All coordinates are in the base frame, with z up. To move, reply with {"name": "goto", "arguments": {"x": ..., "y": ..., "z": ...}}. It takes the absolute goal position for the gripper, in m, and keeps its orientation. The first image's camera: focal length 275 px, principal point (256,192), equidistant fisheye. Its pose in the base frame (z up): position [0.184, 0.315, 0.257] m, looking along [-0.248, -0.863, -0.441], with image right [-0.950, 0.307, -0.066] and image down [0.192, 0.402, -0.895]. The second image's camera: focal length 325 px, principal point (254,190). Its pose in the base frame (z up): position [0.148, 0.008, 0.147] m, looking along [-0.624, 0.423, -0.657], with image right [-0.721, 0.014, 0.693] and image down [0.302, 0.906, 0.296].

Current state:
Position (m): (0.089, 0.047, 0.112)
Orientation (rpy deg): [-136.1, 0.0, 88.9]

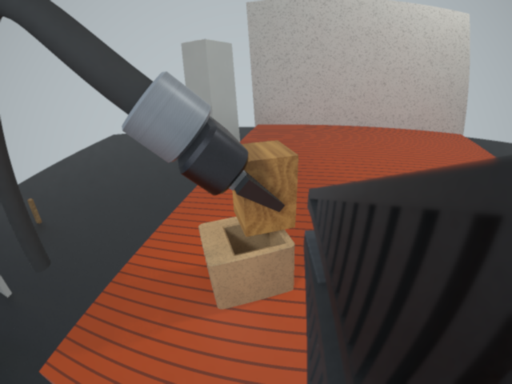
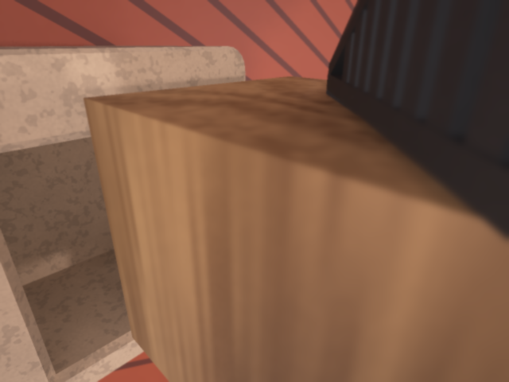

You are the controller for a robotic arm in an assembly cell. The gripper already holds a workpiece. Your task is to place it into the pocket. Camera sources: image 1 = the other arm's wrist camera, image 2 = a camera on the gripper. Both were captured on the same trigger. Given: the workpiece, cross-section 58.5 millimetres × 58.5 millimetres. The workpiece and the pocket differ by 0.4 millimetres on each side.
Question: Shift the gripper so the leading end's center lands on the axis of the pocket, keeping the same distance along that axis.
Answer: {"name": "goto", "arguments": {"x": 0.105, "y": 0.058, "z": 0.112}}
